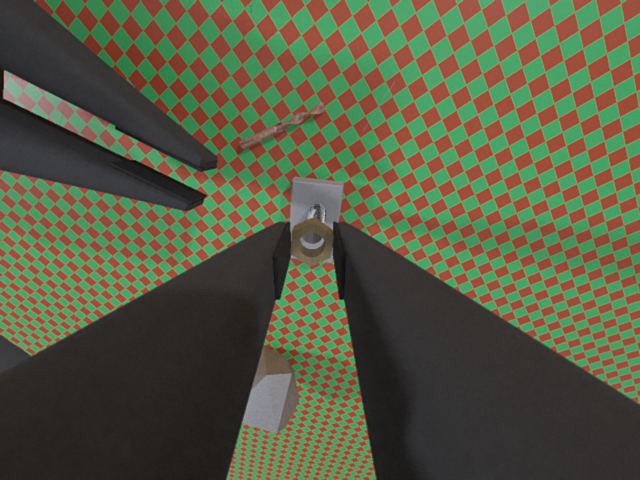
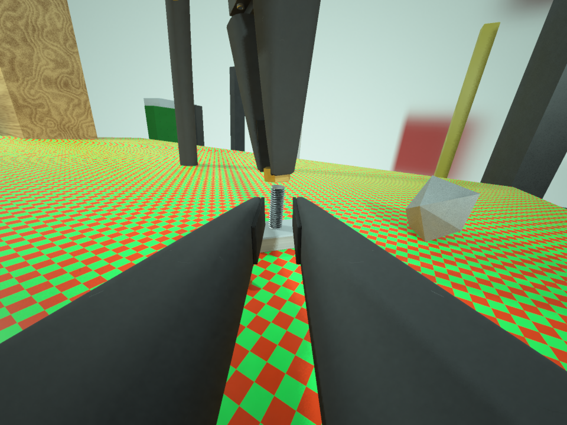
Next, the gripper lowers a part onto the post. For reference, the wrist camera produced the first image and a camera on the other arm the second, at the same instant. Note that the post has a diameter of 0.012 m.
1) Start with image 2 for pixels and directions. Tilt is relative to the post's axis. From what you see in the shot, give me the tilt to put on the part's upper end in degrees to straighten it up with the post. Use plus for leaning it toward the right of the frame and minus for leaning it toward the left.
6.2°
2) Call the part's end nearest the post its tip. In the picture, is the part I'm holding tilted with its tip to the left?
No
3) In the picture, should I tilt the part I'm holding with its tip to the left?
Yes
